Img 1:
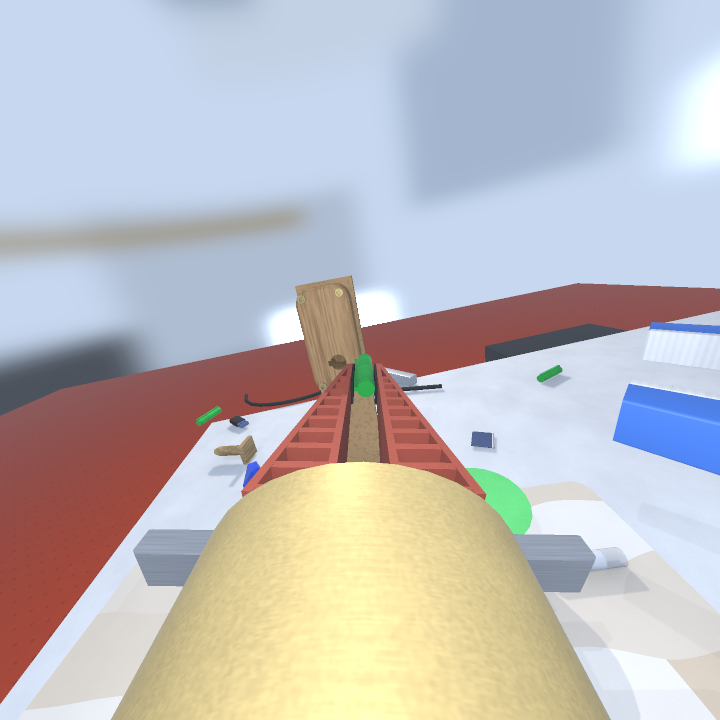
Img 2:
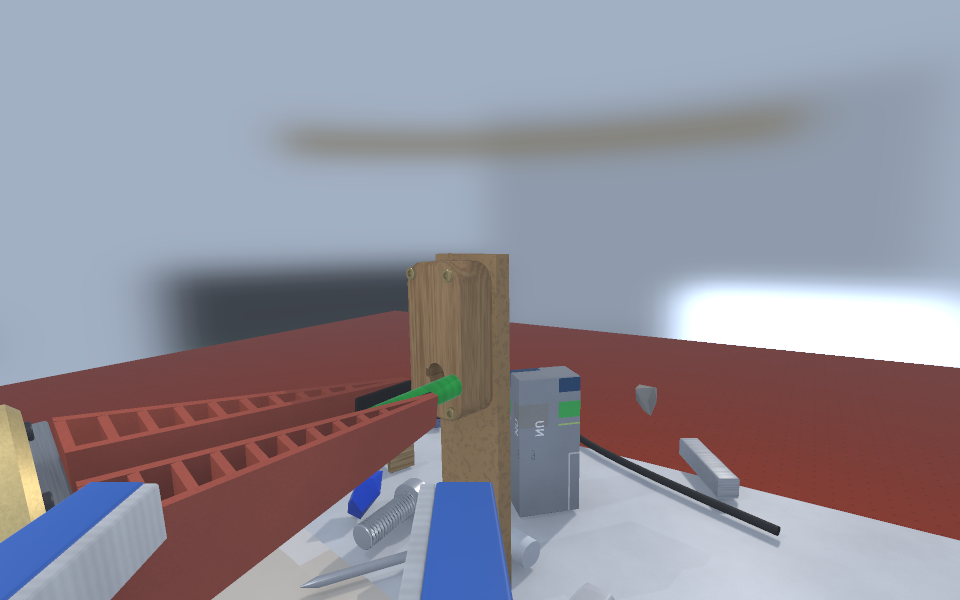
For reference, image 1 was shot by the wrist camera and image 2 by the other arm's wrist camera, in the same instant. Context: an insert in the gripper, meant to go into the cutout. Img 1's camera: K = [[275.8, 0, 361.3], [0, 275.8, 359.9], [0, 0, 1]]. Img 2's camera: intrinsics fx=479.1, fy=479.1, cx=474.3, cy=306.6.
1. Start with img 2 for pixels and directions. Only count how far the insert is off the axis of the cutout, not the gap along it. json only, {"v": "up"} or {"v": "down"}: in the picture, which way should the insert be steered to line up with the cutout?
{"v": "up"}
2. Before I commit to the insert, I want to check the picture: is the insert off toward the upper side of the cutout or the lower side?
It's off toward the lower side in the picture.
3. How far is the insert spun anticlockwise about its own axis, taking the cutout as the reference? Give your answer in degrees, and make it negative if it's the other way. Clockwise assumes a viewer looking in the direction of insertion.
-10
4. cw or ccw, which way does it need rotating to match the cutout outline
ccw
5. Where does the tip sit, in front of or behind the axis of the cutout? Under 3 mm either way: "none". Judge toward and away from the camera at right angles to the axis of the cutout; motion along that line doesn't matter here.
In front
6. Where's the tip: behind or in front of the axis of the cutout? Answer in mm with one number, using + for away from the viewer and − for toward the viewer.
-17
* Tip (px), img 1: [364, 360]
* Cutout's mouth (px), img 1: [338, 362]
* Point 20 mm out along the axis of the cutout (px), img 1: [335, 372]
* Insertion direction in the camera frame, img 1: [0.02, -0.33, 0.95]
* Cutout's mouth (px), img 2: [436, 374]
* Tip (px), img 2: [453, 385]
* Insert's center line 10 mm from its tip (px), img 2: [437, 392]
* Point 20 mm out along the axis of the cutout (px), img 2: [402, 384]
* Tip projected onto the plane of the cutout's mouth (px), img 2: [464, 382]
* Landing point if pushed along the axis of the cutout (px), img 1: [364, 357]
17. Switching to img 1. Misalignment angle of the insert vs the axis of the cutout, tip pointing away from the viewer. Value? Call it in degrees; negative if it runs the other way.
-4
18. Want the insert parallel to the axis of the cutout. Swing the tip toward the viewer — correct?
No
